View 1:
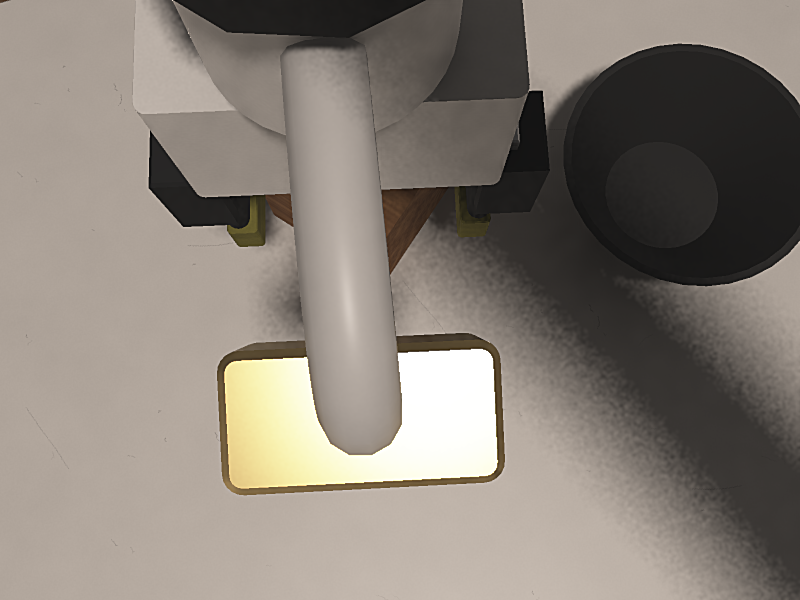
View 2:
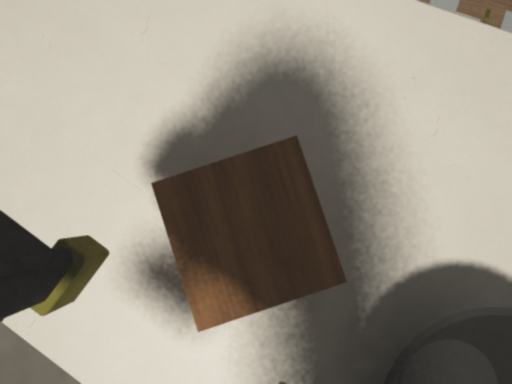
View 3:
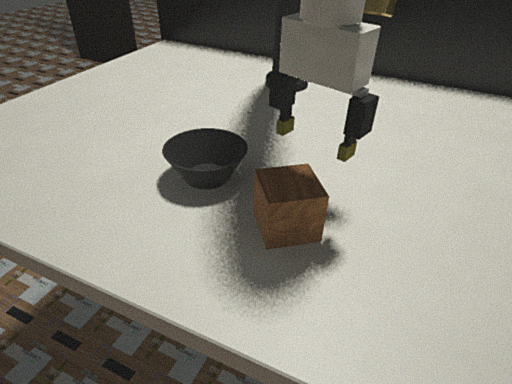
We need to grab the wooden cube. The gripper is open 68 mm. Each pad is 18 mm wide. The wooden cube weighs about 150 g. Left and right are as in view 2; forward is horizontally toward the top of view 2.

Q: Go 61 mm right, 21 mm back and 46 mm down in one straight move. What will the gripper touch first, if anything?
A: The wooden cube
